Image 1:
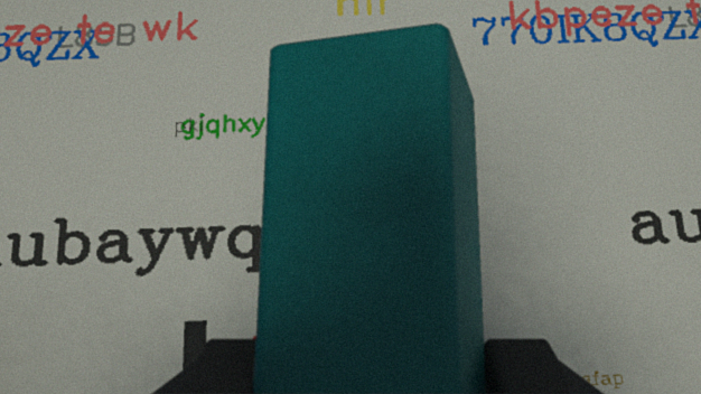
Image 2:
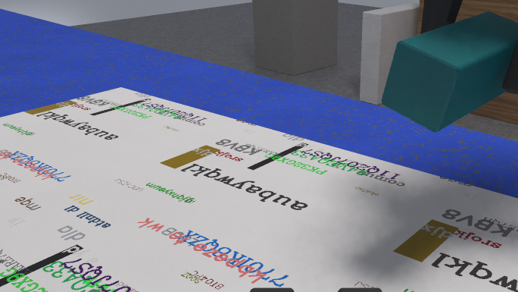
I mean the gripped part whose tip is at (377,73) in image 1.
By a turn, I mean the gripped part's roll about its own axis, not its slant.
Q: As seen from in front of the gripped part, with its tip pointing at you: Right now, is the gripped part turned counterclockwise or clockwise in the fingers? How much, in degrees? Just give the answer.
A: clockwise, 15°

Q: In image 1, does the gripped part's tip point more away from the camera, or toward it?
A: away

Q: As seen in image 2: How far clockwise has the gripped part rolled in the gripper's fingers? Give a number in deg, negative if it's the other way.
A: 15

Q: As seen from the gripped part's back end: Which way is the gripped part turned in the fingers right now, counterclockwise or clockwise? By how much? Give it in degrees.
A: counterclockwise, 15°

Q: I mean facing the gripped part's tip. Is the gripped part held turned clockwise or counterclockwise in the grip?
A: clockwise
